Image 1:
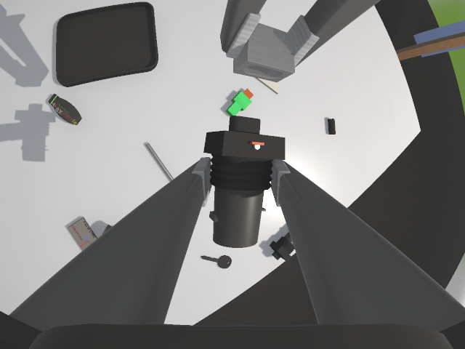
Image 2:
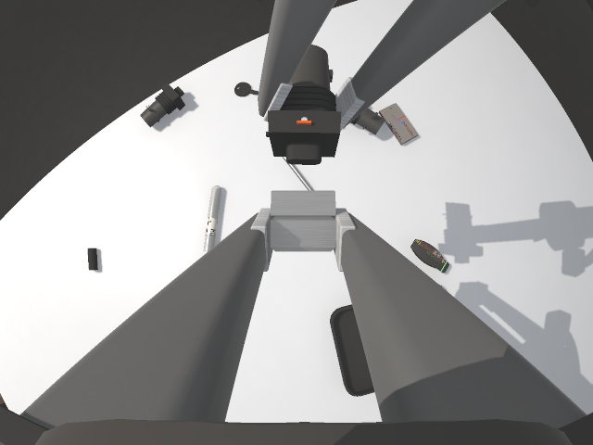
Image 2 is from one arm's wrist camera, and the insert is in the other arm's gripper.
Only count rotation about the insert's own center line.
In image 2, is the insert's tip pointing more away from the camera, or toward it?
Toward
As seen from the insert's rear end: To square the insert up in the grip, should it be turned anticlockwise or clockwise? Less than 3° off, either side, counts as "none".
Anticlockwise
